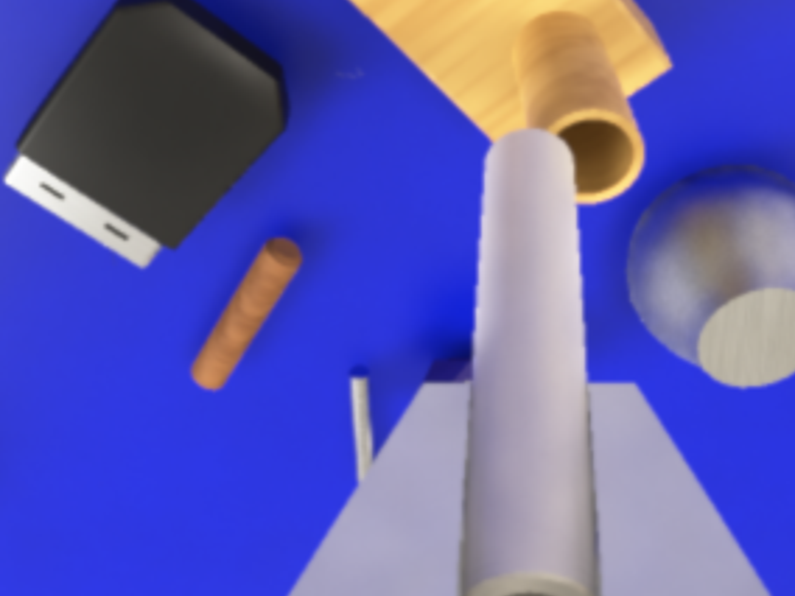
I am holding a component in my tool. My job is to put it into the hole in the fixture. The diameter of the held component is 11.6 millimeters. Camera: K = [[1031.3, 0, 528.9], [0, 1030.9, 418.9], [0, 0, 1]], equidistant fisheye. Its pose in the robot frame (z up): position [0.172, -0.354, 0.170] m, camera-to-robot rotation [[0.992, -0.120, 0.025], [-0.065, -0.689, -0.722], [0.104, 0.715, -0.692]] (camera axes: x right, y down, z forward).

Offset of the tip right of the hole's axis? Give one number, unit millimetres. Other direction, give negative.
-8

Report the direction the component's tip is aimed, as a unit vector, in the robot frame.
[0.10, 0.00, -0.99]

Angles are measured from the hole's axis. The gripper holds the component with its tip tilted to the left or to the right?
The tip is tilted to the right.

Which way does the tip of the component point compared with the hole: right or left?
Right

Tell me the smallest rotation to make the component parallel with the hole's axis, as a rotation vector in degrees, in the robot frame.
[0, 6, 0]

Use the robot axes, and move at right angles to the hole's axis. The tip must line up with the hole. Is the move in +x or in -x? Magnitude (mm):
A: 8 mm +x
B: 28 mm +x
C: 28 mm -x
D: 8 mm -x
A

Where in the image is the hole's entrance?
[589, 157]

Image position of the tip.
[529, 165]

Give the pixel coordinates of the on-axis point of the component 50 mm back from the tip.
[529, 446]

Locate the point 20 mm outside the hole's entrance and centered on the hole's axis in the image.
[615, 245]

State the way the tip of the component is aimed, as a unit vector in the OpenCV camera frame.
[0.00, -0.72, 0.69]

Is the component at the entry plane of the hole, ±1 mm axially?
Yes

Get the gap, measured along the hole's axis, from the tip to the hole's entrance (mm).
1 mm

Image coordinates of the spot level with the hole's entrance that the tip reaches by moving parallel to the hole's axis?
[528, 162]
